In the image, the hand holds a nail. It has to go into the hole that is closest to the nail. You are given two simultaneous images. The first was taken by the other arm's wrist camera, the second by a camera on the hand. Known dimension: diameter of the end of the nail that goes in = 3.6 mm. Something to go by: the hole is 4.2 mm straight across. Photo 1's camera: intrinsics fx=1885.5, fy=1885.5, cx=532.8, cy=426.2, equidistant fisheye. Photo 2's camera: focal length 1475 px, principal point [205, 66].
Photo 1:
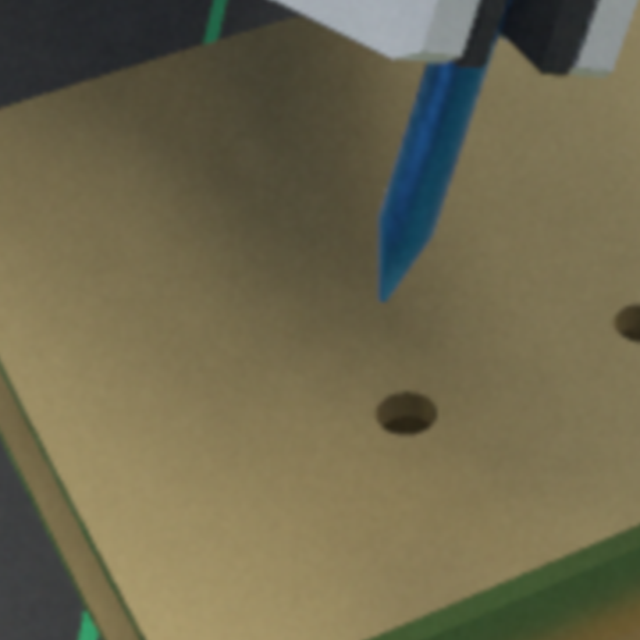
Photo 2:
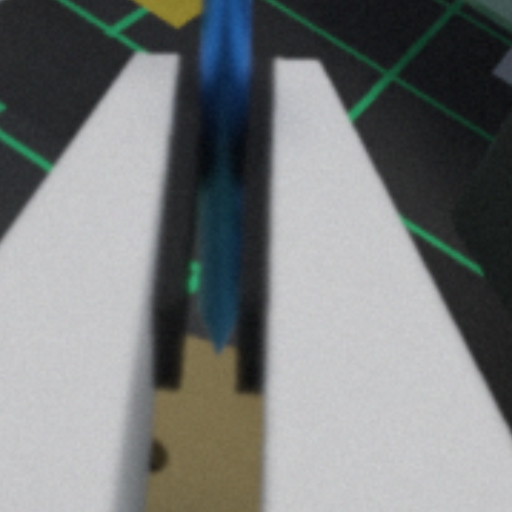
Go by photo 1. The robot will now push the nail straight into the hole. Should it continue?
No. Tilt the nail's upper end 18° left and 12° toward the camera, pivoting on its bottom. Move the nail 1.2 mm right and 2.2 mm away from the camera. Then push it straight in.
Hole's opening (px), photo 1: [406, 413]
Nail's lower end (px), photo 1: [382, 300]
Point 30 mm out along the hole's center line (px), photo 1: [392, 36]
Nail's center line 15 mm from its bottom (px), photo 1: [451, 83]
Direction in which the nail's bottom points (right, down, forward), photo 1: [-0.30, 0.81, 0.50]
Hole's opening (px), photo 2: [146, 453]
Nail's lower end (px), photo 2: [218, 352]
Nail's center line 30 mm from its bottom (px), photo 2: [225, 66]
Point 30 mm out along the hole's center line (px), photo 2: [281, 200]
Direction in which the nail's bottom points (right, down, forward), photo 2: [-0.01, 0.80, 0.60]
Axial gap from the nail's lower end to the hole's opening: 12.1 mm
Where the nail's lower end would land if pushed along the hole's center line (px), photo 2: [167, 445]
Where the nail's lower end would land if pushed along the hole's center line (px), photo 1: [389, 437]
